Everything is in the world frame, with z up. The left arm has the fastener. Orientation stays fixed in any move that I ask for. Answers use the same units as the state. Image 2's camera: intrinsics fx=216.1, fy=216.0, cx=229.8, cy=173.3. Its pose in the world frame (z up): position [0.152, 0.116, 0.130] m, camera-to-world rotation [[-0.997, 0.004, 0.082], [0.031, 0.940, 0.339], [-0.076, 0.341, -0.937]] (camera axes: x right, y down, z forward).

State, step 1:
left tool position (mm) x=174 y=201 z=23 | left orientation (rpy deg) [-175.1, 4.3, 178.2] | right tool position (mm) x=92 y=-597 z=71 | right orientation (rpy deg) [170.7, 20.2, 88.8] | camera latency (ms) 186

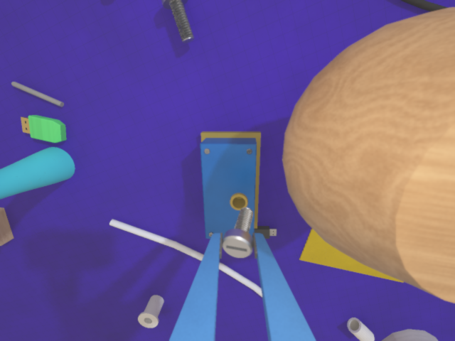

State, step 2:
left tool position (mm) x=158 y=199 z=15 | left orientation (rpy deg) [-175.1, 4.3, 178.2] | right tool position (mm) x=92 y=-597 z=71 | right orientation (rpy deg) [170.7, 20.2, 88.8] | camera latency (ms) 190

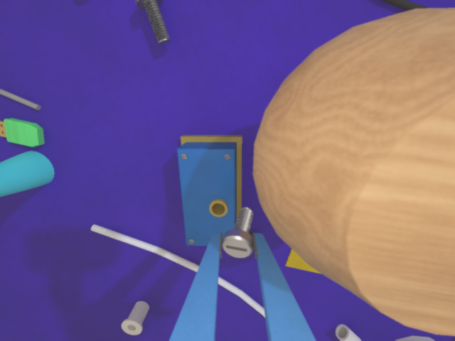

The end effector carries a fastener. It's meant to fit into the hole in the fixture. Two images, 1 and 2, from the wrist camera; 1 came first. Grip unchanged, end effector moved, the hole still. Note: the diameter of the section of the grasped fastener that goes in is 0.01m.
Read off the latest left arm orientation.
[-175.1, 4.3, 178.2]
